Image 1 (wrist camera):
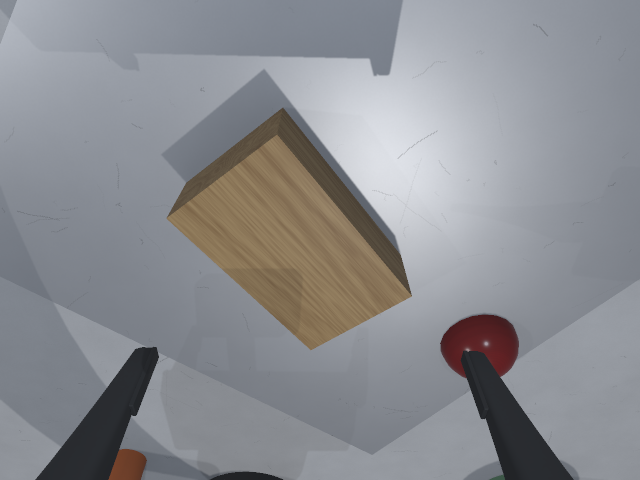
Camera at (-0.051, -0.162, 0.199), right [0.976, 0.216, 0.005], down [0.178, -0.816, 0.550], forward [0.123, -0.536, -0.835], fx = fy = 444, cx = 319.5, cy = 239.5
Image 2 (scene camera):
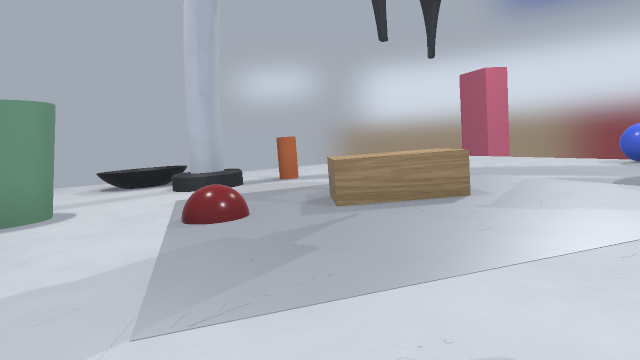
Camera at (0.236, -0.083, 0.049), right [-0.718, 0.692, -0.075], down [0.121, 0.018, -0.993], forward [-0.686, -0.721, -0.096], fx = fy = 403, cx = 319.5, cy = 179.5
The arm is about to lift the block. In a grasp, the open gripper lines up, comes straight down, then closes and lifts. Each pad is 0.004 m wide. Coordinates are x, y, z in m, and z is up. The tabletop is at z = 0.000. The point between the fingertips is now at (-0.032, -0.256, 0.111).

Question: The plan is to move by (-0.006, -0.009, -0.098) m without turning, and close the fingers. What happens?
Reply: A finger hits the block on the way in.

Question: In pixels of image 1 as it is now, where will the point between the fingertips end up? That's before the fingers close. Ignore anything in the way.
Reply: (296, 207)

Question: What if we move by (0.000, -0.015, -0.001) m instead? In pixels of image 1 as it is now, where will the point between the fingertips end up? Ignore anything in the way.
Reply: (301, 382)

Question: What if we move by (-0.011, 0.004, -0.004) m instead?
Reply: (274, 327)
